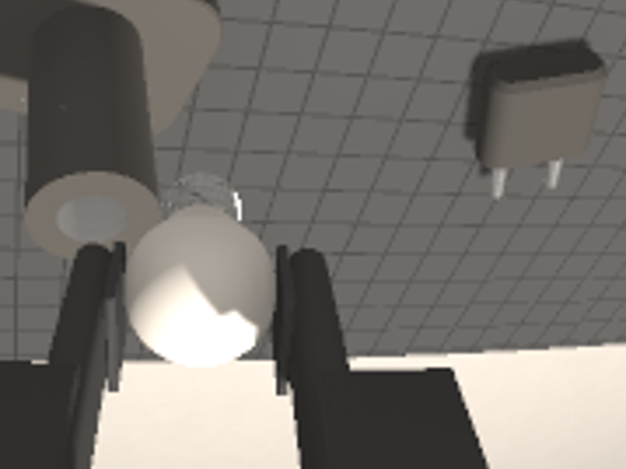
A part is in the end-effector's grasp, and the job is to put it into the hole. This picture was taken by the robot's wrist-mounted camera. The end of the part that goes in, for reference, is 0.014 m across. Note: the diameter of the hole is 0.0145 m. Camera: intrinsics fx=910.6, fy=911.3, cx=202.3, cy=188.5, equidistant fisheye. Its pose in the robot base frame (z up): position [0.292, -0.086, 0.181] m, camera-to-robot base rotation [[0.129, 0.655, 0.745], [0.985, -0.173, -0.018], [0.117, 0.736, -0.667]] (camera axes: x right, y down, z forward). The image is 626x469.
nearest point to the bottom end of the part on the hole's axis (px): [95, 269]
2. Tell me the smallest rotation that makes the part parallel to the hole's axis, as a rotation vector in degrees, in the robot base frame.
[-4, 24, 0]
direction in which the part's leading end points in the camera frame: [0.01, -0.42, 0.91]
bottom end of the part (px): [201, 206]
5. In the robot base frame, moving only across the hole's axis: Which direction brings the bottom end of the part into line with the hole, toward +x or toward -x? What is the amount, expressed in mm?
13.0 mm +x
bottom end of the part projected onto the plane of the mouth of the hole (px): [193, 155]
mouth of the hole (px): [92, 219]
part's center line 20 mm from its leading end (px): [200, 260]
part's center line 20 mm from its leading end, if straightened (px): [215, 296]
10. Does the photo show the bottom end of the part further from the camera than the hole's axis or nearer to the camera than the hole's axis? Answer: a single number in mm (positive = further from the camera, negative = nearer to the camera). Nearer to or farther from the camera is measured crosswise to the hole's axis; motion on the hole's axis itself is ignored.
-15.4
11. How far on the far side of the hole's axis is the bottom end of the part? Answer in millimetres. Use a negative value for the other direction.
-15.4
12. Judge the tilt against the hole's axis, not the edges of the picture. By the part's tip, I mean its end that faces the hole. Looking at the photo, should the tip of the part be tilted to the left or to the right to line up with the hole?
To the left.
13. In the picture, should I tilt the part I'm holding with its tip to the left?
Yes
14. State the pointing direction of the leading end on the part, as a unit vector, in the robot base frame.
[0.40, 0.06, -0.91]
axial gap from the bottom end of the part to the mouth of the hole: 12.8 mm
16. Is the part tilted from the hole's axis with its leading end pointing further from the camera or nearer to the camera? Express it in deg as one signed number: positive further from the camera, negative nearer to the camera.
23
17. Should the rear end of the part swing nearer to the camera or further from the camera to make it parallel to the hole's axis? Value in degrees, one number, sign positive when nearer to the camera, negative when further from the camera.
-23
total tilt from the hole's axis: 24°
